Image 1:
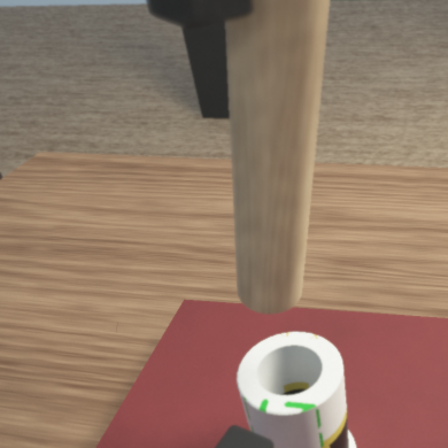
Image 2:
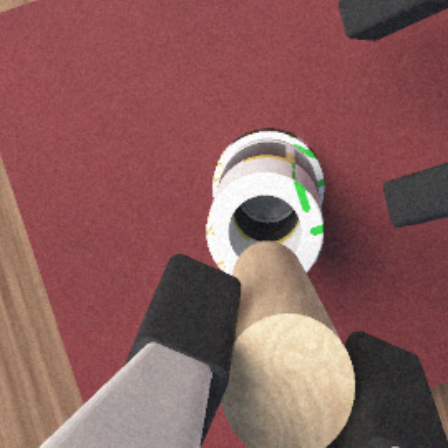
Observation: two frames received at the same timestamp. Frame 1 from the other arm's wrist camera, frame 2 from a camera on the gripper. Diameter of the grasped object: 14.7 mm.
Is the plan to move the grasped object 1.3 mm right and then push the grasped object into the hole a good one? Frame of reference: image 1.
Not yet. Tilt the grasped object's back end 8° left and 10° farther from the camera, pivoting on its tip. Then make that move, and slide it straight in.
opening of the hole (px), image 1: (289,369)
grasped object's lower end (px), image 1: (269,288)
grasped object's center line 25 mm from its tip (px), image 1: (272,204)
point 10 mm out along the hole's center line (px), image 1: (285,342)
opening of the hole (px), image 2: (265,231)
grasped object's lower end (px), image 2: (268,279)
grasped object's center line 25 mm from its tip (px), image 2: (271,299)
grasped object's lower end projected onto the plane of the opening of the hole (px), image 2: (270,234)
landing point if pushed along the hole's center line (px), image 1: (285,371)
